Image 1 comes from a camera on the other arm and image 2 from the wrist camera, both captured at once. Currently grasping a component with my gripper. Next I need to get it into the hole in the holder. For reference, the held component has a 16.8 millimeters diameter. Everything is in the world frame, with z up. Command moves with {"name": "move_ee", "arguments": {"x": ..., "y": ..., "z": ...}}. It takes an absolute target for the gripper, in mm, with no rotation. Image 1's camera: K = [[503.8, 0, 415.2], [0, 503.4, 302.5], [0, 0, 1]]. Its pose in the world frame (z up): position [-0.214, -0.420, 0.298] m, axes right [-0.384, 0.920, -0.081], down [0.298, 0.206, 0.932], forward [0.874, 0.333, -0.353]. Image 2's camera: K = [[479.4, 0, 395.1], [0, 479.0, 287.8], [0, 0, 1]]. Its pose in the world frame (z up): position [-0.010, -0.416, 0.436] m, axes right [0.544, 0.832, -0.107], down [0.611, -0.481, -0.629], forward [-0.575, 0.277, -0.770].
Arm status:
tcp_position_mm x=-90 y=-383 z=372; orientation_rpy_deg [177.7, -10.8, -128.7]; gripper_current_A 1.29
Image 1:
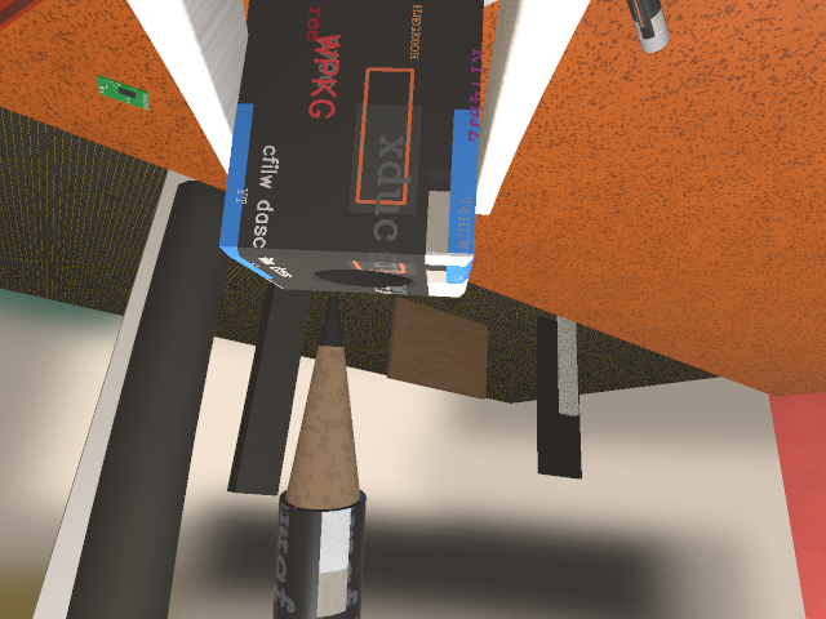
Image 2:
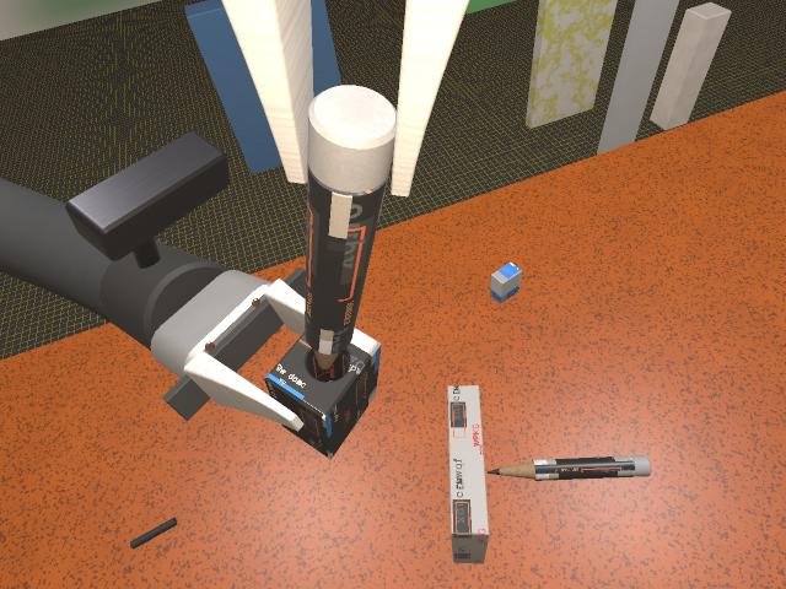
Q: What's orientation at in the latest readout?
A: [177.7, -10.8, -128.7]
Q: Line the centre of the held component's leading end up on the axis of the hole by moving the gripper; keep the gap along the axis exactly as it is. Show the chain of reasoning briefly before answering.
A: Now at x=-90 y=-383 z=372
Move by x=-5 y=5 z=0
x: -90 - 5 = -95
y: -383 + 5 = -378
z: 372 + 0 = 372
=> {"name": "move_ee", "arguments": {"x": -95, "y": -378, "z": 372}}
